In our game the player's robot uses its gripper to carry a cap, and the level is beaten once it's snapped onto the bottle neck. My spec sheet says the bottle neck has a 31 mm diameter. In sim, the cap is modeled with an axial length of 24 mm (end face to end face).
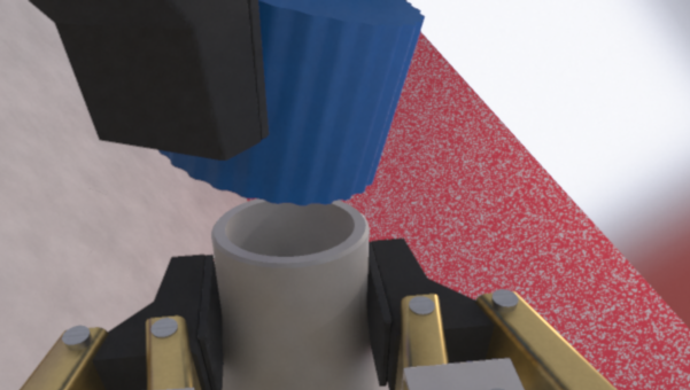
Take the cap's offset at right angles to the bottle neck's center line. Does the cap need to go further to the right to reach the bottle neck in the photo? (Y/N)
Y
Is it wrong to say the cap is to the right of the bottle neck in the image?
Yes
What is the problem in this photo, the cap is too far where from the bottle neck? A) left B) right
A
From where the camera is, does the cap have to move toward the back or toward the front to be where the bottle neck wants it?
back
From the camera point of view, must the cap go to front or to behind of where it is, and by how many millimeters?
To behind, 12.7 mm
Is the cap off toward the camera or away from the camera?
toward the camera
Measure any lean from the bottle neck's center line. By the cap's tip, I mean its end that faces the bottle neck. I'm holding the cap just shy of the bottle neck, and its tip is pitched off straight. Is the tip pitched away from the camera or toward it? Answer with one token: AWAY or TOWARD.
AWAY
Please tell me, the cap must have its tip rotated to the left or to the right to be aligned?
To the right.
